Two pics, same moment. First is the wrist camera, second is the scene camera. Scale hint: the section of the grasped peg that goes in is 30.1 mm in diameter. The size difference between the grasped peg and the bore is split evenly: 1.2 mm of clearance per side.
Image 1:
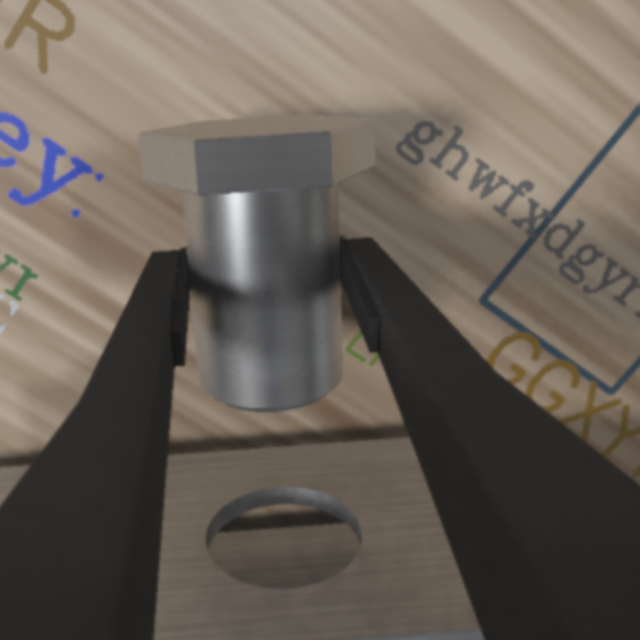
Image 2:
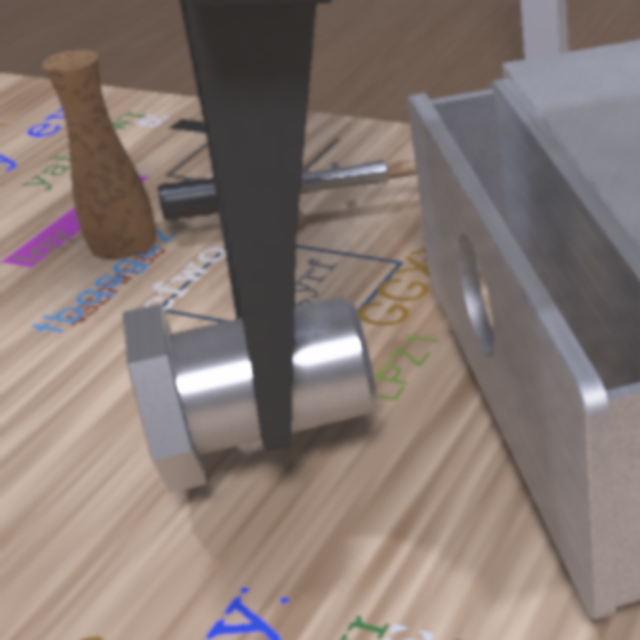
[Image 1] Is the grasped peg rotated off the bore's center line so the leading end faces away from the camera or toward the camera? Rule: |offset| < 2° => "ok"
ok
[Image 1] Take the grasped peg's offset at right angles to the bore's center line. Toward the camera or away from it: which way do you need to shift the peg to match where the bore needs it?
Toward
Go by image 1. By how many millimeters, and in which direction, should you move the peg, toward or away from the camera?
9.1 mm toward the camera
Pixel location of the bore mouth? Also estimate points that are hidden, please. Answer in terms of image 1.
(283, 532)
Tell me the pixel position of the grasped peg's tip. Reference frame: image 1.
(270, 382)
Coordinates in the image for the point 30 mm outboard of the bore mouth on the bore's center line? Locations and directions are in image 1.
(276, 402)
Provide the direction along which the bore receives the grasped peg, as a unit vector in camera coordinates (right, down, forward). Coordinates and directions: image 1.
[0.06, 0.96, 0.27]
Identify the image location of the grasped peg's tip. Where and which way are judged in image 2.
(364, 352)
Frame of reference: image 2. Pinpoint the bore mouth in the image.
(475, 295)
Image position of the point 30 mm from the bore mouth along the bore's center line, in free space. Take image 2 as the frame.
(358, 321)
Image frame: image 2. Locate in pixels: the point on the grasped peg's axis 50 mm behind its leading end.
(158, 400)
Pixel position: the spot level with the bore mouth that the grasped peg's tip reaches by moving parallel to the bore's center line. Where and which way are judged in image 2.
(479, 326)
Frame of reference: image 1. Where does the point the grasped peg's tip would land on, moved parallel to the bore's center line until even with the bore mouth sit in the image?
(277, 506)
